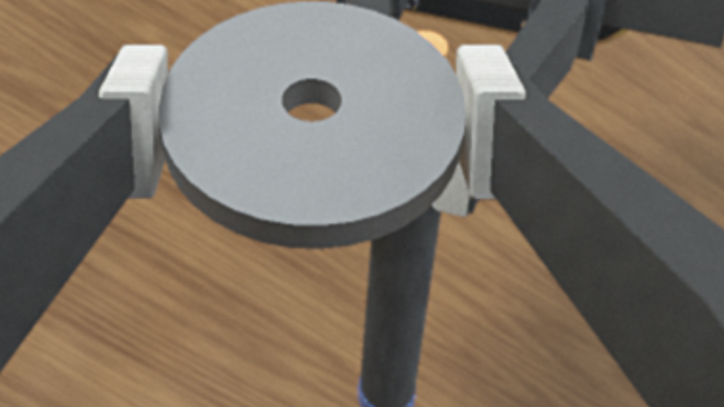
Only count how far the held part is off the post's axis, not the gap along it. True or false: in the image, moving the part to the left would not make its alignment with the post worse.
False
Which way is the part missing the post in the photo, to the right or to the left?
It's missing it to the left.
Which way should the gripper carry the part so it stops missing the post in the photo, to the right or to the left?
It should carry it to the right.
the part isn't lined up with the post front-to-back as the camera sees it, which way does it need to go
back, away from the camera
